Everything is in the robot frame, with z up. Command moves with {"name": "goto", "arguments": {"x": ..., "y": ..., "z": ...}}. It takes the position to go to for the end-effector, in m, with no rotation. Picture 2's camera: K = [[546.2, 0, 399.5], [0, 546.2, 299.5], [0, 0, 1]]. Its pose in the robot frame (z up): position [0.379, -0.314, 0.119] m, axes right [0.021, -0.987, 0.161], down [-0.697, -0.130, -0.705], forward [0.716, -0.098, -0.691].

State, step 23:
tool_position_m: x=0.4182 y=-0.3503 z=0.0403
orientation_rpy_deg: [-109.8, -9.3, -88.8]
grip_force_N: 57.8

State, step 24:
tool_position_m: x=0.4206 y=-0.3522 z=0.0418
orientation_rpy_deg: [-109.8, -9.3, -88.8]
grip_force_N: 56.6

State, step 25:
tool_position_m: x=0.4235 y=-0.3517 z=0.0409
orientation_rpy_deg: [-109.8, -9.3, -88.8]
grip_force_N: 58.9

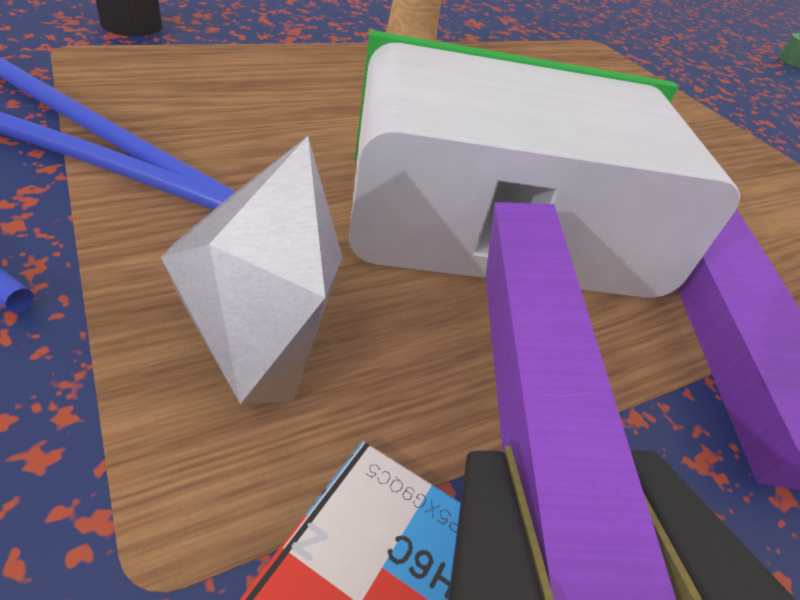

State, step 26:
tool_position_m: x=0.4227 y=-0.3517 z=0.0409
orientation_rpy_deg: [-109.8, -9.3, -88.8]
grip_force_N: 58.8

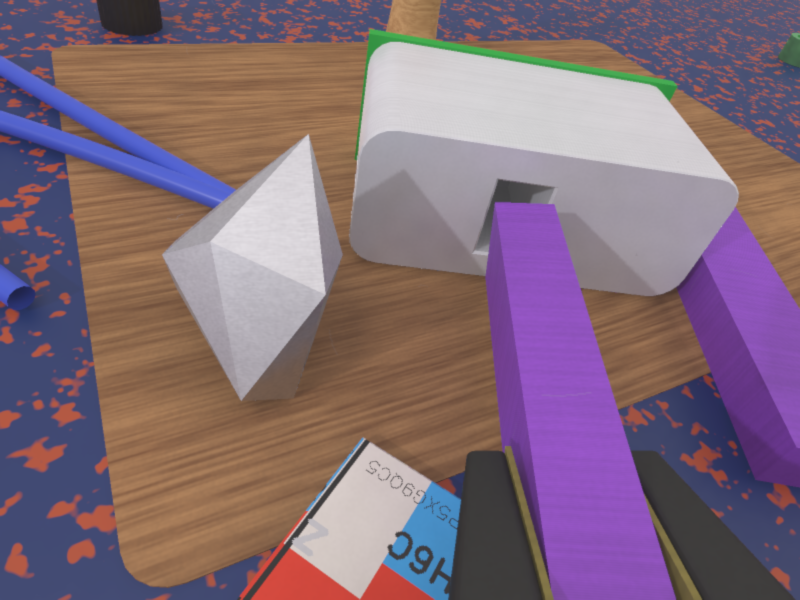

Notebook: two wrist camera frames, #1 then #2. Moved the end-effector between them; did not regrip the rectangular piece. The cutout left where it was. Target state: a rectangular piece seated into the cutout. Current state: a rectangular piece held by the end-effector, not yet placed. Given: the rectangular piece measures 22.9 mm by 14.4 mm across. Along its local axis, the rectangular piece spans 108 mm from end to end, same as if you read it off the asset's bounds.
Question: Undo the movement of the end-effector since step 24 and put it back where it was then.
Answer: {"name": "goto", "arguments": {"x": 0.4206, "y": -0.3522, "z": 0.0418}}

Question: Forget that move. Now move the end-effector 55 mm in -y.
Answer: {"name": "goto", "arguments": {"x": 0.4227, "y": -0.4067, "z": 0.0409}}
